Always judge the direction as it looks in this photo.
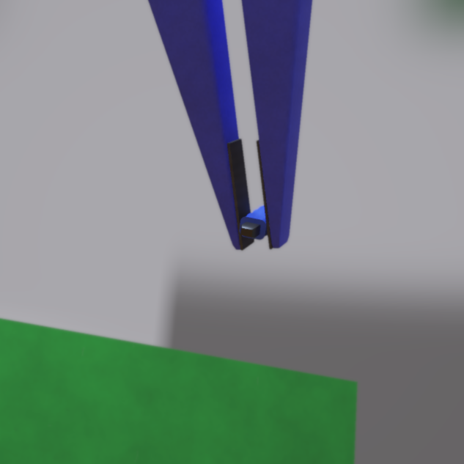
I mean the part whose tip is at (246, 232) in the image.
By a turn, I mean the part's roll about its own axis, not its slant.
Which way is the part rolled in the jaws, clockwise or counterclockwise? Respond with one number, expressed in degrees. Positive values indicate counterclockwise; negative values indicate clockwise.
-14
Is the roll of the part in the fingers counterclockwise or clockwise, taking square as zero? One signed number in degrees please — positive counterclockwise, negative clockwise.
-14
